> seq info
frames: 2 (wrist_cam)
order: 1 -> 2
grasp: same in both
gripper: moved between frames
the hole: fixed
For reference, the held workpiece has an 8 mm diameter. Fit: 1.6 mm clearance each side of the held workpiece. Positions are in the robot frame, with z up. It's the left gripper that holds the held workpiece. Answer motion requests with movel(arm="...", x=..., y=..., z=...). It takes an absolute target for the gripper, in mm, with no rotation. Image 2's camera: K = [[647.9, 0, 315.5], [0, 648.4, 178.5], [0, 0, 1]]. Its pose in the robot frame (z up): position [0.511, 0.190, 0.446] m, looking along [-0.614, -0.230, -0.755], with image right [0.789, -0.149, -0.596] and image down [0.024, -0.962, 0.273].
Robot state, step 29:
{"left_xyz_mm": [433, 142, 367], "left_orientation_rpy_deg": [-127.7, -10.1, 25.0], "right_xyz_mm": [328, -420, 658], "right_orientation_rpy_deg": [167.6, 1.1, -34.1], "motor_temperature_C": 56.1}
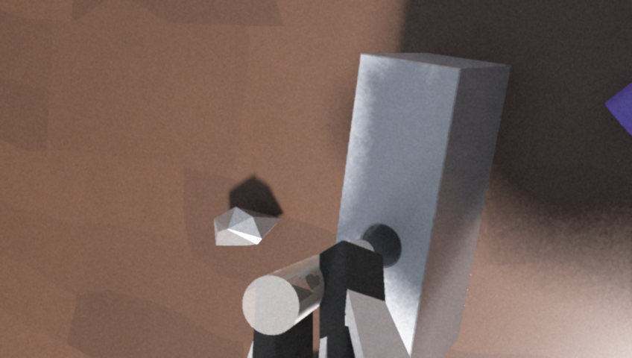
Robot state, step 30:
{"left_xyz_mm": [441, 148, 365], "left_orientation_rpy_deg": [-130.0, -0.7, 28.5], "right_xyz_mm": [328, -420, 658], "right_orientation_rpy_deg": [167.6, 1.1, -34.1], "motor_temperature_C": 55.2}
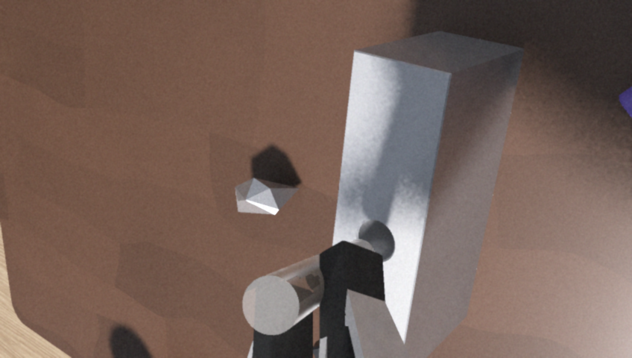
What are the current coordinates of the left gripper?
[441, 148, 365]
